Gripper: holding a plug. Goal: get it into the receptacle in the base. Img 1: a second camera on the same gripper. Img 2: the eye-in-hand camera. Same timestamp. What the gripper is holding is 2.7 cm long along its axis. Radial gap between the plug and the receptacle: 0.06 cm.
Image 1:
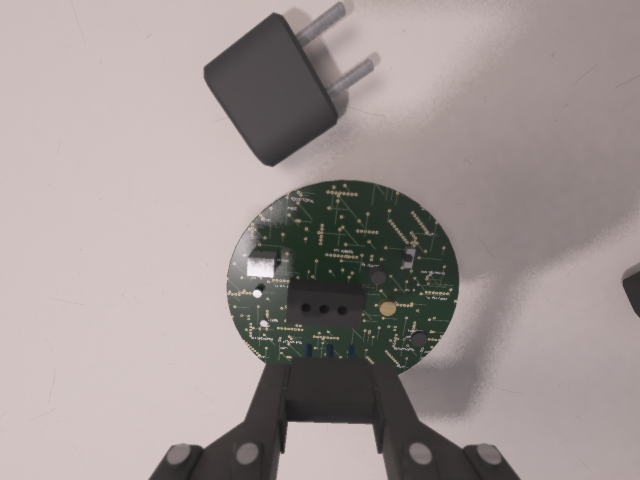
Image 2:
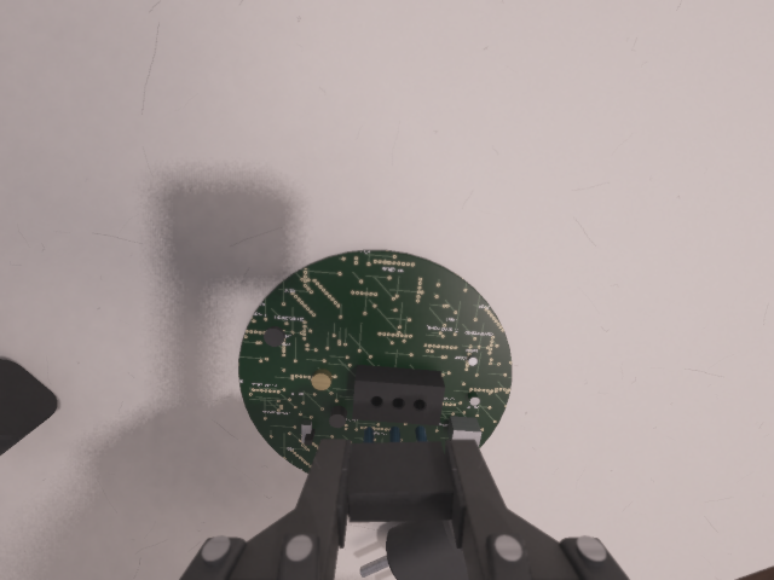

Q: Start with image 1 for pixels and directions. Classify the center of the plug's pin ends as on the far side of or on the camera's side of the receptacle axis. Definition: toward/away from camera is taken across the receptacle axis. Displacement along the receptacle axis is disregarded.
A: far side
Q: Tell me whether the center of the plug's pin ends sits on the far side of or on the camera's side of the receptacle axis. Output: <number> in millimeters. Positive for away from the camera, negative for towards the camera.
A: 4.2
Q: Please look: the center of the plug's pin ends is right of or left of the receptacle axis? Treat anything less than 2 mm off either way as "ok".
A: ok
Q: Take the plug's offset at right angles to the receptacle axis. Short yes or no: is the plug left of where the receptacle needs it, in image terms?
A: No
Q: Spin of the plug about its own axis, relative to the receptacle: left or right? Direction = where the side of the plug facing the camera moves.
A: left
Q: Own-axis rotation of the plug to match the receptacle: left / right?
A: right
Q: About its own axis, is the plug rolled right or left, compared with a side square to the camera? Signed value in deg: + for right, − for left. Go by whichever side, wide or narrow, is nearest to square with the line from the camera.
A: 1
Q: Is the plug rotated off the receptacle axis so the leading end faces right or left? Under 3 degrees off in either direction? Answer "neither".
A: neither
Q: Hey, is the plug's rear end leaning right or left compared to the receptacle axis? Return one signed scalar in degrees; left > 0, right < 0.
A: 2
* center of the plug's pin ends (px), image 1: (329, 347)
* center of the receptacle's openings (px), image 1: (324, 309)
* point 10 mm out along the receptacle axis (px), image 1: (324, 323)
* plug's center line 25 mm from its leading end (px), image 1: (329, 405)
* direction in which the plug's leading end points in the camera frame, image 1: [0.03, -0.33, 0.94]
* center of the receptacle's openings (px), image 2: (398, 403)
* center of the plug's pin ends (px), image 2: (394, 430)
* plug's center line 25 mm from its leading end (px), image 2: (400, 499)
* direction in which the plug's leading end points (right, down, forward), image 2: [-0.03, -0.29, 0.96]
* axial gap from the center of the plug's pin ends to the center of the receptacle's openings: 19.3 mm
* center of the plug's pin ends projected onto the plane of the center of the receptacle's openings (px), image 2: (393, 394)
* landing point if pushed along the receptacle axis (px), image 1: (328, 318)
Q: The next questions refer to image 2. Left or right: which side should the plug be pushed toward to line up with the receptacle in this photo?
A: right
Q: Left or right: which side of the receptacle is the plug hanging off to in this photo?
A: left
